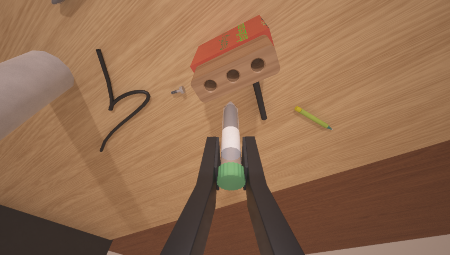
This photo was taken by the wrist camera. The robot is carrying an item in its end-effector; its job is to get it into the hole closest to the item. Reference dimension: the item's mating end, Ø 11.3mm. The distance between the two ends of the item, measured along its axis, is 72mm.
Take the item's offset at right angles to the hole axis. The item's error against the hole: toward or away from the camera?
Away
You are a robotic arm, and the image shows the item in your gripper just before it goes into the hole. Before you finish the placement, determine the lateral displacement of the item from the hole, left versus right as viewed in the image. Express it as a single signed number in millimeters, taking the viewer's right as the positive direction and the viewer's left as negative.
-2.8 mm
